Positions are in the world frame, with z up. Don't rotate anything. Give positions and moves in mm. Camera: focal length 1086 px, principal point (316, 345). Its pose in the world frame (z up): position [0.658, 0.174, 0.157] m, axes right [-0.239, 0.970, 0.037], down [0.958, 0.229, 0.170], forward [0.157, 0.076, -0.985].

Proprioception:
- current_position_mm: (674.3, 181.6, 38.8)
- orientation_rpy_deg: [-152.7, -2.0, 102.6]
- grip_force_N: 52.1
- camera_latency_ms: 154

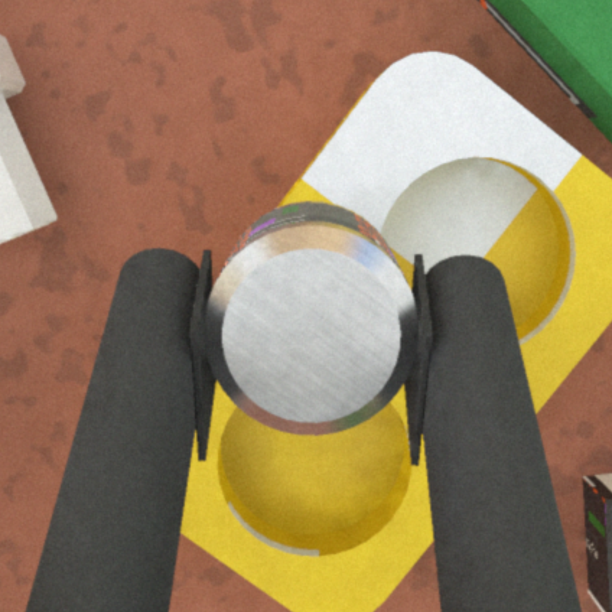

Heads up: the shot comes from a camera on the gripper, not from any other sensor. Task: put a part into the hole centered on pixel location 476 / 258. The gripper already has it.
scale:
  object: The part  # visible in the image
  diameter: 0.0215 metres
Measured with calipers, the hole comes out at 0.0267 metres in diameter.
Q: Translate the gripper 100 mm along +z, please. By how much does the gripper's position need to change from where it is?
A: (0.0, 0.0, 100.0)
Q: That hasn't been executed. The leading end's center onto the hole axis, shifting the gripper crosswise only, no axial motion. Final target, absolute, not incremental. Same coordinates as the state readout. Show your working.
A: Now at (674.3, 181.6, 38.8)
Move by (-7.7, 21.1, 0.0)
x: 674.3 - 7.7 = 666.6
y: 181.6 + 21.1 = 202.7
z: 38.8 + 0.0 = 38.8
=> (666.6, 202.7, 38.8)
